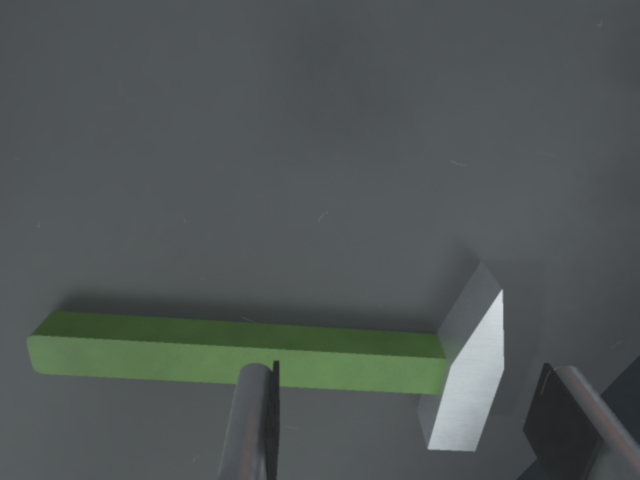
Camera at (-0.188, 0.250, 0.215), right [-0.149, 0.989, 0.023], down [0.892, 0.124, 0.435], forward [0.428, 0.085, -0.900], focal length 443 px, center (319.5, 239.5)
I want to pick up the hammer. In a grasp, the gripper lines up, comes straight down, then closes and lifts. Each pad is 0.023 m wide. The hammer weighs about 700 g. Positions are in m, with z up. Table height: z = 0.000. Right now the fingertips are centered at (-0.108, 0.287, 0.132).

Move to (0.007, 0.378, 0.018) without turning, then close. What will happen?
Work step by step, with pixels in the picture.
Open fingertips: (418, 408) and (521, 409)
Their height above the table: 0.018 m
Way in: clear.
The fingers overlap it by 0.012 m from their tips.
Width at the pads: 0.031 m
Once gripped, the pads press on it head-on.
Weight: about 700 g
Center of mass: (436, 372), 0.029 m horizontally from the middle of where it's gripped
The pads can hold that.
Answer: It's held firmly, and lifts cleanly.

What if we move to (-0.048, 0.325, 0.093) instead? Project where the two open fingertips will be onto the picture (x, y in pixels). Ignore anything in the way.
(364, 442) and (523, 443)
